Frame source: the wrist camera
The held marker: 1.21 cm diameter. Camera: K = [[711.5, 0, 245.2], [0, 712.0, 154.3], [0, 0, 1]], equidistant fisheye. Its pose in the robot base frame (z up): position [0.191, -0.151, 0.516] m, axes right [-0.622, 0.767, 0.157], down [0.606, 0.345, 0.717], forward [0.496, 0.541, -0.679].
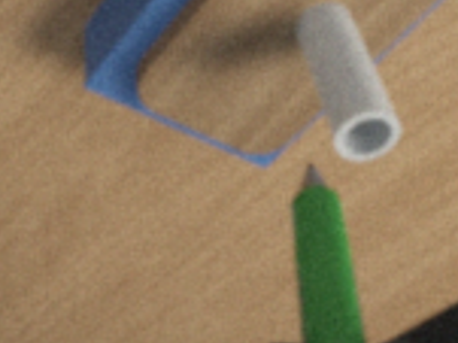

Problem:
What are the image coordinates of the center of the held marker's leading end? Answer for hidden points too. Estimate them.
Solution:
(310, 163)
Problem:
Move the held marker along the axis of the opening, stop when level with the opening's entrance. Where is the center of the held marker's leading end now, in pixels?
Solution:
(306, 151)
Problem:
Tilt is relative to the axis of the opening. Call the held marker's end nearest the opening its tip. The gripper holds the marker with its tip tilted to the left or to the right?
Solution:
The tip is tilted to the right.
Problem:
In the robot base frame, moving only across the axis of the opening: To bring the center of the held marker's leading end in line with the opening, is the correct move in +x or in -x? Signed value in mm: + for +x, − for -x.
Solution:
-12.5
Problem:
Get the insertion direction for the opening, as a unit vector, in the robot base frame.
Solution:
[0.00, 0.00, -1.00]
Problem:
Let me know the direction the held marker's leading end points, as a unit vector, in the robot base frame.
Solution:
[0.10, 0.28, -0.96]
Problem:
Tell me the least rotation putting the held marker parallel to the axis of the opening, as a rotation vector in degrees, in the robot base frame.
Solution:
[-16, 6, 0]
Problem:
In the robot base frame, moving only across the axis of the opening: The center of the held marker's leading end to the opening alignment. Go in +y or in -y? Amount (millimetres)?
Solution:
10.8 mm +y
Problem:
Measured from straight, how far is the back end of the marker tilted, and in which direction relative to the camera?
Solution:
17°, toward the camera
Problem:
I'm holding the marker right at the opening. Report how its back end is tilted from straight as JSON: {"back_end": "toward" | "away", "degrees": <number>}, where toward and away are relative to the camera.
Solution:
{"back_end": "toward", "degrees": 17}
